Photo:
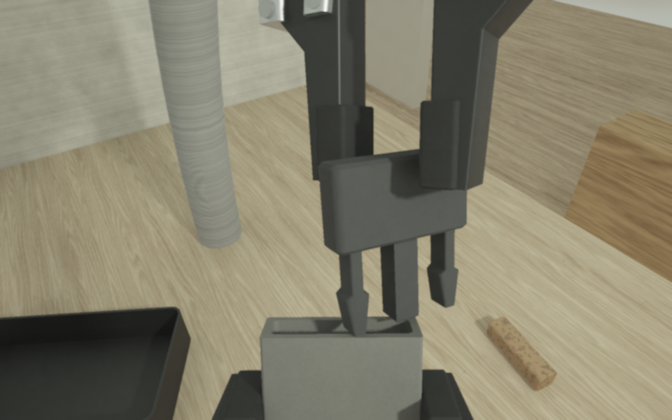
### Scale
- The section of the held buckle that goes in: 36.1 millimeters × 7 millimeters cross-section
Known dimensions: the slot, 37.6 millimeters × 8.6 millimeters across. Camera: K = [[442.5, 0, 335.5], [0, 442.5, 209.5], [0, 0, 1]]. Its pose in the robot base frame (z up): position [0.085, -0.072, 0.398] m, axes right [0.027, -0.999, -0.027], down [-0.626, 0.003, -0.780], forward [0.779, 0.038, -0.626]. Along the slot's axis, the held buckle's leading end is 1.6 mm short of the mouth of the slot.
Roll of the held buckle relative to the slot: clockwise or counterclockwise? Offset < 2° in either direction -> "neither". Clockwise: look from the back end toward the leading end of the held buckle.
counterclockwise

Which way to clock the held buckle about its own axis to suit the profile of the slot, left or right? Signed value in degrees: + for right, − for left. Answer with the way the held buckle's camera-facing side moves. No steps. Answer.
-26

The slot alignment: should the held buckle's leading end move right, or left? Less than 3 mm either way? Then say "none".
left

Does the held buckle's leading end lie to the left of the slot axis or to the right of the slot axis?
right

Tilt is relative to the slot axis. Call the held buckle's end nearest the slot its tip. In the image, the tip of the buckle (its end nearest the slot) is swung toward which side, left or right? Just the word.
right

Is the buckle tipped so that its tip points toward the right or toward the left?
Its tip points toward the right.

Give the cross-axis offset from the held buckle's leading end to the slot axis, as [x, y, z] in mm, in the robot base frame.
[-3.7, 16.3, 2.0]

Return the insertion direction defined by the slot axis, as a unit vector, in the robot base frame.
[-0.48, 0.00, -0.88]

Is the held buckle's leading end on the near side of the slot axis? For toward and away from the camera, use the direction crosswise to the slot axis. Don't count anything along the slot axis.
no

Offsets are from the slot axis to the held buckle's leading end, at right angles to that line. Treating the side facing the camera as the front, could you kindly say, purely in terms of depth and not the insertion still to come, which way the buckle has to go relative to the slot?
Toward the front

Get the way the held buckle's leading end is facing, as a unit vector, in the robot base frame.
[-0.41, -0.05, -0.91]

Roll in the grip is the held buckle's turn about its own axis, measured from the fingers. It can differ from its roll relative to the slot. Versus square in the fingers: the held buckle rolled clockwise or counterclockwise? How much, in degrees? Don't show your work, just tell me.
32° clockwise

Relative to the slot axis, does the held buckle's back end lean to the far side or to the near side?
near side

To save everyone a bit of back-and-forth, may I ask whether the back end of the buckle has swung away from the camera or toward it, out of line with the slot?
Toward
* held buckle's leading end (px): (400, 315)
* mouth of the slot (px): (341, 326)
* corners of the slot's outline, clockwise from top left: (273, 320), (408, 319), (413, 333), (268, 334)
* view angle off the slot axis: 65°
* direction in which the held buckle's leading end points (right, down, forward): [0.06, 0.97, 0.25]
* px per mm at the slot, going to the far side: 1.6
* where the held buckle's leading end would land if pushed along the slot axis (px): (400, 320)
